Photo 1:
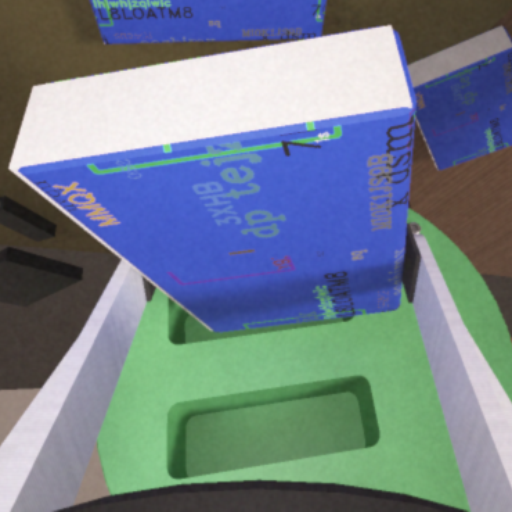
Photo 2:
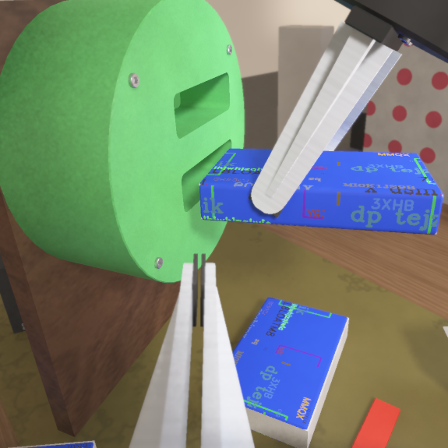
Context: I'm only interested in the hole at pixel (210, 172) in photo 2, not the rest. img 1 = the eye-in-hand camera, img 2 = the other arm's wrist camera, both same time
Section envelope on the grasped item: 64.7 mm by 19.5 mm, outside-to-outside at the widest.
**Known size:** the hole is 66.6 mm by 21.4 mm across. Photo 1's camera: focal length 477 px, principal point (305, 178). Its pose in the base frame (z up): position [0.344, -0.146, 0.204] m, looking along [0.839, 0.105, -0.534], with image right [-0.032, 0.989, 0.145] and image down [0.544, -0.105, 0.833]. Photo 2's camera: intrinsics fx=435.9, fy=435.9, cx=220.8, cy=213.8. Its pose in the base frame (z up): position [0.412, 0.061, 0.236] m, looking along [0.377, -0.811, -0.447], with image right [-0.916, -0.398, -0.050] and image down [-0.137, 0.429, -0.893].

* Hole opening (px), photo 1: (261, 303)
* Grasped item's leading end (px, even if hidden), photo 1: (302, 294)
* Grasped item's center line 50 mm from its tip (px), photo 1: (273, 232)
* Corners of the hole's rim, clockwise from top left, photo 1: (168, 286), (345, 264), (357, 320), (167, 346)
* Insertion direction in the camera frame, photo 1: [-0.03, 0.54, 0.84]
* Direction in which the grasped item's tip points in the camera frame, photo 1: [0.14, 0.52, 0.84]
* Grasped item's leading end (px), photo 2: (216, 180)
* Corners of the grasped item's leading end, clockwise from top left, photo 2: (229, 148), (229, 177), (200, 219), (198, 184)
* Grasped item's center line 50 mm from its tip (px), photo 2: (312, 184)
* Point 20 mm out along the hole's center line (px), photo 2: (242, 176)
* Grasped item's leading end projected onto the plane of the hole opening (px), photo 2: (198, 178)
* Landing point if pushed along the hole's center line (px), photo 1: (302, 304)
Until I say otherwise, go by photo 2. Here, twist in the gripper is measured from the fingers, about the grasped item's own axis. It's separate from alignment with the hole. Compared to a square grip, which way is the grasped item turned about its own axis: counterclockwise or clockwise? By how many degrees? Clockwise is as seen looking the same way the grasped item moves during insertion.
Counterclockwise, 5°
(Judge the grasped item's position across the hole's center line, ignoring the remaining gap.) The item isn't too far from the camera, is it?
No, it isn't.
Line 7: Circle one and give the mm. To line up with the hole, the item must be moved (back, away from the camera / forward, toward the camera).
Back, away from the camera, 14.2 mm
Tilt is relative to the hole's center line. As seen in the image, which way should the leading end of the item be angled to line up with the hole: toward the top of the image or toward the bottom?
top
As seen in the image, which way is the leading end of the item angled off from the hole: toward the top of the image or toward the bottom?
bottom
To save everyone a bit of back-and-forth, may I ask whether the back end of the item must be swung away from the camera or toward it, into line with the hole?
Toward
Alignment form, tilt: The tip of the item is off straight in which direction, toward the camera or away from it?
The tip is off straight by 9° toward the camera.
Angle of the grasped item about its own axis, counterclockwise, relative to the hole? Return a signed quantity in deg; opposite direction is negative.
-4
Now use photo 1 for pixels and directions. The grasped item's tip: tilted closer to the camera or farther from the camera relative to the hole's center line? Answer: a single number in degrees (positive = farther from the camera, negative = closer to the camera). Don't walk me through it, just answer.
1
